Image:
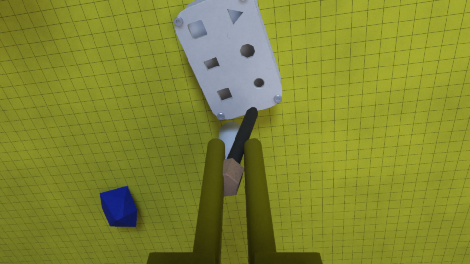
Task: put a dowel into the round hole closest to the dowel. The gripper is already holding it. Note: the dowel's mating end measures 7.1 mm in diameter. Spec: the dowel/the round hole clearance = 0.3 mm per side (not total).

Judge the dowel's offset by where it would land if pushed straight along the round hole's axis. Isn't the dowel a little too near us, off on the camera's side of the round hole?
Yes

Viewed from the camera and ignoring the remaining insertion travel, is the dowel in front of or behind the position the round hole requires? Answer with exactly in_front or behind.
in_front

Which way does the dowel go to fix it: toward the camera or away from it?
Away from the camera, 1 mm.

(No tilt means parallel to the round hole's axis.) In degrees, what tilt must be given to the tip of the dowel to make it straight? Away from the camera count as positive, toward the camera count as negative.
+2°

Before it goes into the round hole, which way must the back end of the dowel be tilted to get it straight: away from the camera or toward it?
The back end must be tilted 2° toward the camera.

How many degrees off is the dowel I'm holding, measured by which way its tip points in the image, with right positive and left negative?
10°

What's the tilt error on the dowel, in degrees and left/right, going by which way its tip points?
10° right

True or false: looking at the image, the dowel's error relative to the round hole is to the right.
False

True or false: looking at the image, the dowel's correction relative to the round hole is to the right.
True
